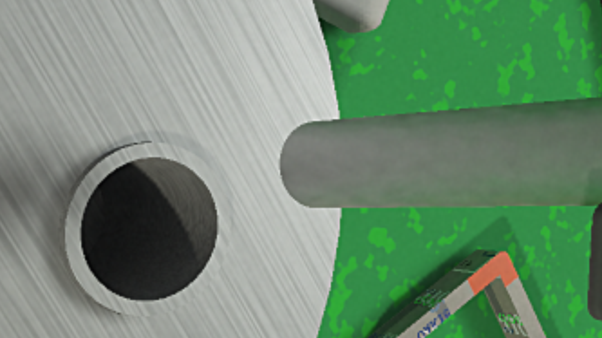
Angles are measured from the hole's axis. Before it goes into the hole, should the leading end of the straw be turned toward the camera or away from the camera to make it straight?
away
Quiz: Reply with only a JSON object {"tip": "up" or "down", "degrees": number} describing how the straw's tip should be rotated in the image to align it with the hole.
{"tip": "up", "degrees": 3.1}
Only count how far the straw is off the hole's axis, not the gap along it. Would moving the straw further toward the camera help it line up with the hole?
Yes
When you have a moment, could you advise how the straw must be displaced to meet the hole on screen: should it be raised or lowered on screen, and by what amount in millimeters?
Lowered, 7.8 mm
